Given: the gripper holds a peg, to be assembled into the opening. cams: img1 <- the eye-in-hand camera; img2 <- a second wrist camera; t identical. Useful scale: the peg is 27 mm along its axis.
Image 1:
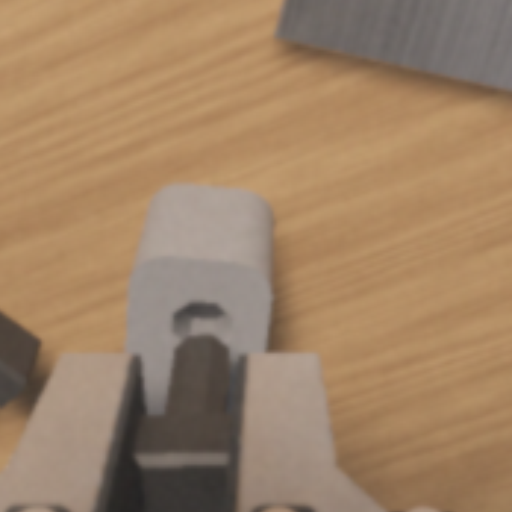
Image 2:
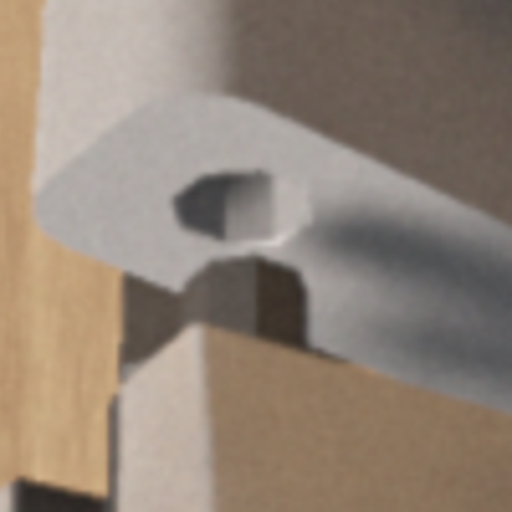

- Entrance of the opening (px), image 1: (201, 326)
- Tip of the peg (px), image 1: (202, 355)
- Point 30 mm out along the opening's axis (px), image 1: (181, 474)
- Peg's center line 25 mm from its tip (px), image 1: (187, 482)
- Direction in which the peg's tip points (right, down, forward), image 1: [-0.02, -0.43, 0.90]
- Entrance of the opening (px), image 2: (241, 210)
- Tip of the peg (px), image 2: (247, 286)
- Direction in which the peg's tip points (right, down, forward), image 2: [0.00, -0.89, 0.46]
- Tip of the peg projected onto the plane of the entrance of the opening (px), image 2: (247, 205)
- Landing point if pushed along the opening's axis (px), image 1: (206, 327)
